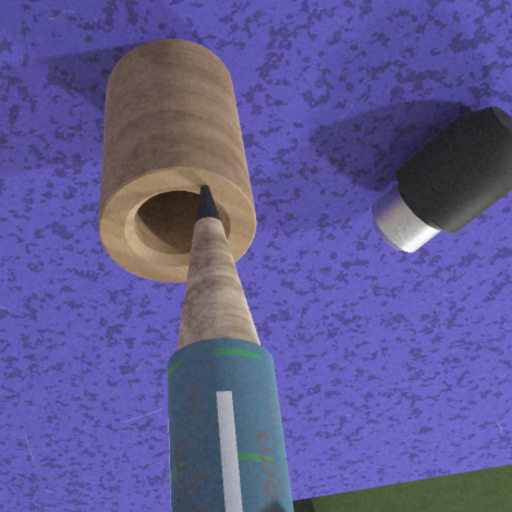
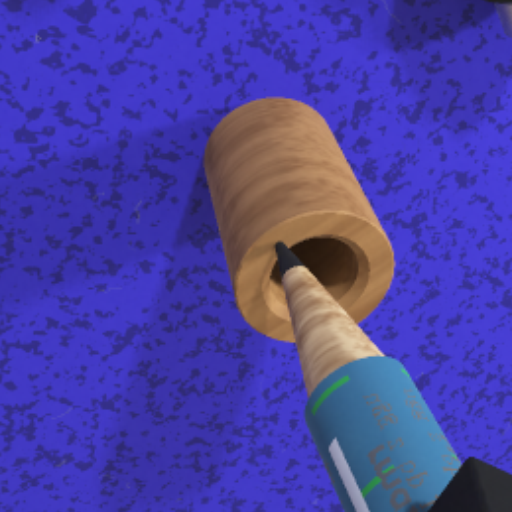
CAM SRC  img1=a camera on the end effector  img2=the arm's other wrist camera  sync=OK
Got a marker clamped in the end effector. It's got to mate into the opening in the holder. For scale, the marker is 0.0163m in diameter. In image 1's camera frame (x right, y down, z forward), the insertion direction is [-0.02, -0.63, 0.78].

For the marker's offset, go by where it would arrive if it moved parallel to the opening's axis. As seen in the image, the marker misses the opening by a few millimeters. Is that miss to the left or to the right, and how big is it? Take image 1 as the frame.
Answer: To the right, 5.8 mm

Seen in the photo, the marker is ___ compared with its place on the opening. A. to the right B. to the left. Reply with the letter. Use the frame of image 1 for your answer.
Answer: A
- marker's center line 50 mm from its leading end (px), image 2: (396, 474)
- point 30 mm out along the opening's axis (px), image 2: (361, 397)
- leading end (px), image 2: (279, 244)
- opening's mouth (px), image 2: (316, 280)
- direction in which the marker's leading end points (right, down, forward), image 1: [-0.02, -0.73, 0.68]
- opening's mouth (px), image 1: (177, 229)

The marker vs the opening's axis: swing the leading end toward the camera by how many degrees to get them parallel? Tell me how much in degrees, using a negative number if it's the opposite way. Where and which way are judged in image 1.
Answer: -8
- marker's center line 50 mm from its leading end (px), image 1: (227, 453)
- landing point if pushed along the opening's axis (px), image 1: (204, 186)
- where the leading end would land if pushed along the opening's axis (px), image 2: (278, 243)

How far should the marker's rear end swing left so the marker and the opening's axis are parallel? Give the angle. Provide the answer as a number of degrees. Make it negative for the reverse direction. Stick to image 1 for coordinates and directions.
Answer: -1

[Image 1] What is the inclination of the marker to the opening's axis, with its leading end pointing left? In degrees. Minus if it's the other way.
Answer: -1

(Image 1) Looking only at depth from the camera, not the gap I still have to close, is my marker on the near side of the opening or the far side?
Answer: It's on the near side.
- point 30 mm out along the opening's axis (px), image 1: (184, 356)
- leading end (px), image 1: (205, 187)
